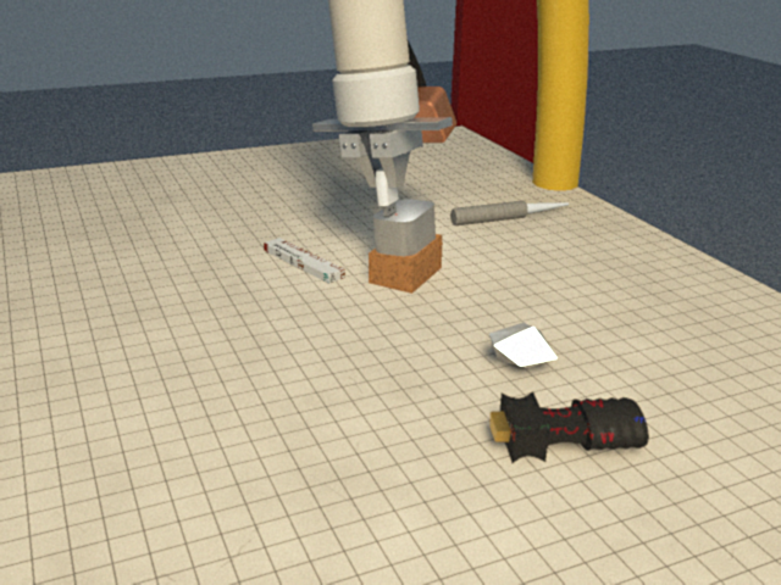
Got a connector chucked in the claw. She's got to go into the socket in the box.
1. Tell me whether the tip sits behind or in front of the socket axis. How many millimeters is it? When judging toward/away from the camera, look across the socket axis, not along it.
Can't tell exactly from this view: somewhere between 4.0 mm in front and 9.0 mm behind. I'd look again from closer, or from another side.
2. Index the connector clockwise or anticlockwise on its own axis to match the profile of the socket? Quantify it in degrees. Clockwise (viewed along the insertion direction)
Hard to tell from this view: probably between 24° clockwise and 7° anticlockwise. A closer look or another angle would help.
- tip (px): (389, 214)
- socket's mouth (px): (389, 214)
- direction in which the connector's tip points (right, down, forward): [0.10, 0.93, 0.37]
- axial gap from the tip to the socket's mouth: 0.3 mm
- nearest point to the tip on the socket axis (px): (389, 213)
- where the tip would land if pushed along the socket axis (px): (389, 214)
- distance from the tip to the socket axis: 0.3 mm
